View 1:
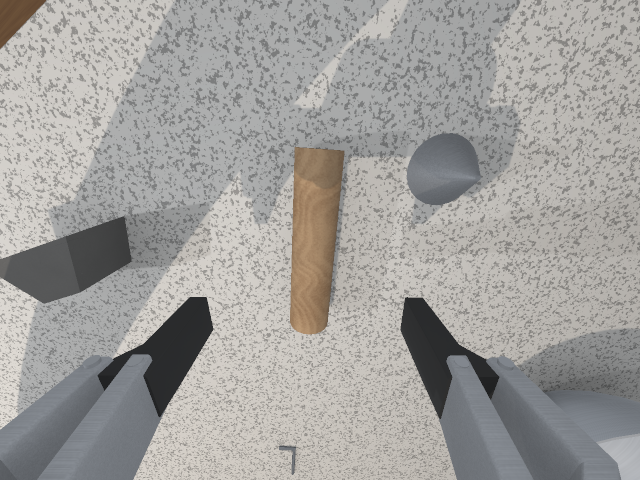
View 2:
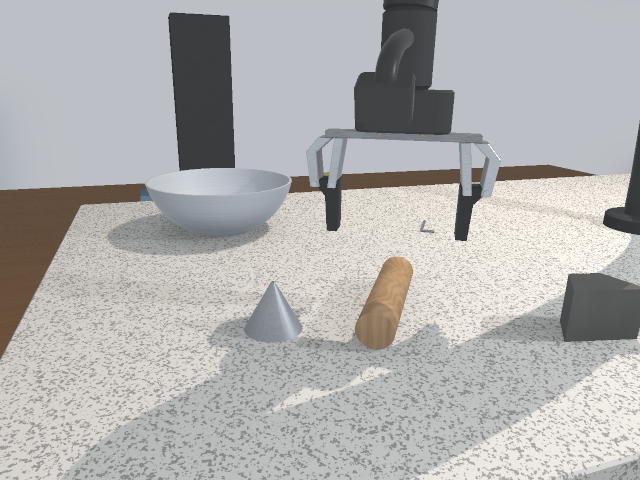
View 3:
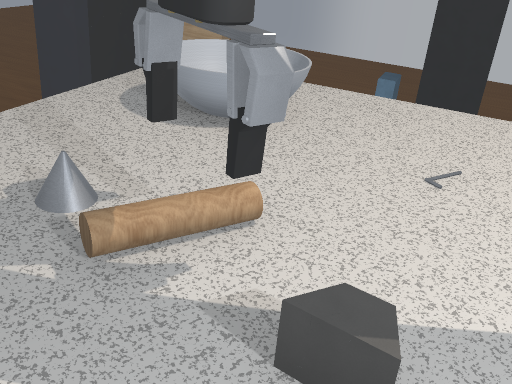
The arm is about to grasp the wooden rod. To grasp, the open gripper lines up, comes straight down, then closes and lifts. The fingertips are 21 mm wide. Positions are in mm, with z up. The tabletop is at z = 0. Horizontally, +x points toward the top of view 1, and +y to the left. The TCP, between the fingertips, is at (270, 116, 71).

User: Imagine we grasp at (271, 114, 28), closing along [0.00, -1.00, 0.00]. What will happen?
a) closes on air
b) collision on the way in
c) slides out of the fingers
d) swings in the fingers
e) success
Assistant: c
